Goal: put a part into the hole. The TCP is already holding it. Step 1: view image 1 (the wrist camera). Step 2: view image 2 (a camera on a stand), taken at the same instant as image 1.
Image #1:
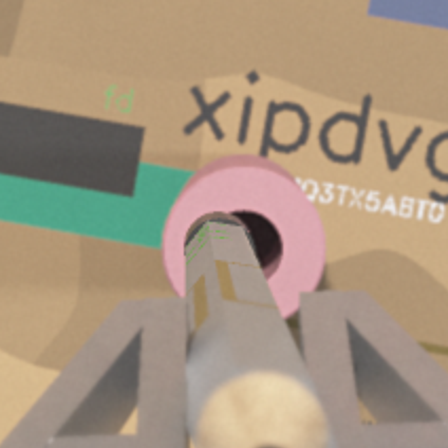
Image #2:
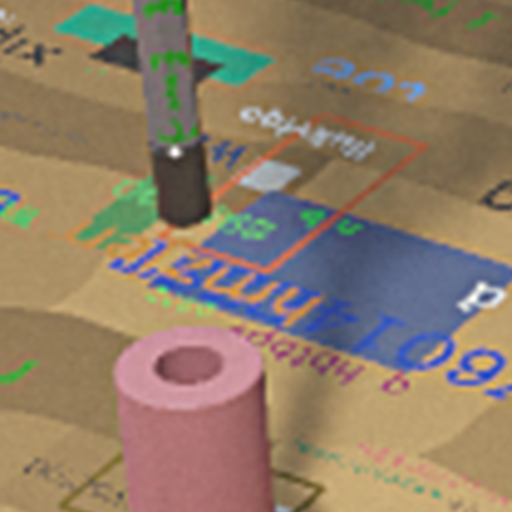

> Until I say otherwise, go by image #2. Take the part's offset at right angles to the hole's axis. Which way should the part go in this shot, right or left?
It should go left.
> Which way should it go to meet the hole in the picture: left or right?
Left
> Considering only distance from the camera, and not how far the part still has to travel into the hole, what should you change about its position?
Move it farther from the camera
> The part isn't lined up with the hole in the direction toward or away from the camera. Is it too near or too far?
Too near
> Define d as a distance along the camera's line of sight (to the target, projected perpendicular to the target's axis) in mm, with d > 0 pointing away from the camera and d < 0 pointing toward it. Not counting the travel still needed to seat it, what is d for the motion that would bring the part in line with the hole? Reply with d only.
4
